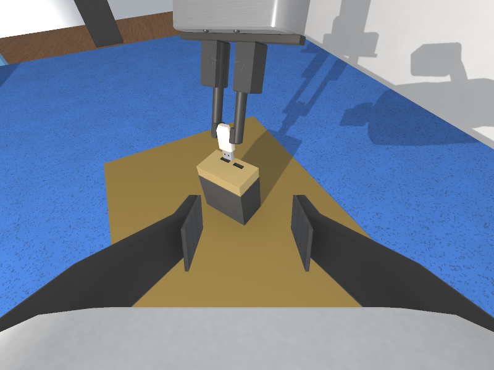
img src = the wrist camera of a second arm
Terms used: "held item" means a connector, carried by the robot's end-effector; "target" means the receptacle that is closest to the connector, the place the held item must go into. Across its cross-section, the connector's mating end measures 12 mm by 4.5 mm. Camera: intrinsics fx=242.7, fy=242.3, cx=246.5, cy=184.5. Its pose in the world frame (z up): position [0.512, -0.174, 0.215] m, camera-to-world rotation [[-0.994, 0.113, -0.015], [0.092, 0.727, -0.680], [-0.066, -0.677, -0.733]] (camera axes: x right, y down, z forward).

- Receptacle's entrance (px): (225, 159)

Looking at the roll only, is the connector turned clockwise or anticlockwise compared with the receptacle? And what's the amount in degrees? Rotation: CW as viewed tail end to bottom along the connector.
Can't tell exactly from this view: probably between 13.0° clockwise and 20.0° anticlockwise. A closer look or another angle would help.
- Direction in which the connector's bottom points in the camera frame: [0.08, 0.77, 0.63]

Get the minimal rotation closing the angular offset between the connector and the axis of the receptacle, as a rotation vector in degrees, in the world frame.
[-8, 0, 0]

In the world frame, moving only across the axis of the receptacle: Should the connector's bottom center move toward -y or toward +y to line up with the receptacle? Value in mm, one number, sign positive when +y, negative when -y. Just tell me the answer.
-1.4

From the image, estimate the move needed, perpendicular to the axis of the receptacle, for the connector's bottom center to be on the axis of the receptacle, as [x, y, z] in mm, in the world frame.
[4.1, -1.4, 0.0]
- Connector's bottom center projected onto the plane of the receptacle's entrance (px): (229, 160)

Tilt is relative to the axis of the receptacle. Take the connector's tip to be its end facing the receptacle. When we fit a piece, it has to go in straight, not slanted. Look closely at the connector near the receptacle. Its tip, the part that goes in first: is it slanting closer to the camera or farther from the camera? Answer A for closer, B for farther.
A

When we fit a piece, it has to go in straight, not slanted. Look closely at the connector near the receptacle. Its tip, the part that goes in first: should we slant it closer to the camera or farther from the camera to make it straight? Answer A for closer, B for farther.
B
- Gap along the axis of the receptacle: 2.6 mm
